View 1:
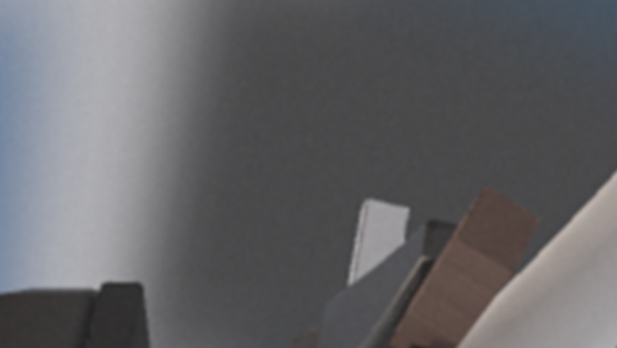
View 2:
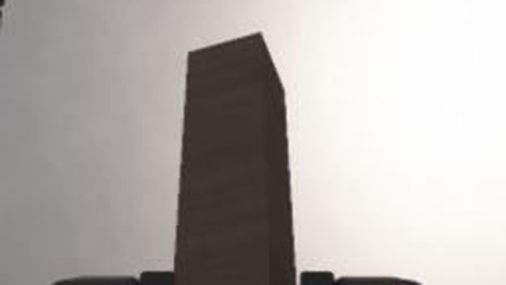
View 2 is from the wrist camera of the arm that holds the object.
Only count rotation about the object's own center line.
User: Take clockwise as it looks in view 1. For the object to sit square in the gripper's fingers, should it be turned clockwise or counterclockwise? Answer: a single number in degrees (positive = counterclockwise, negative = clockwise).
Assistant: +19
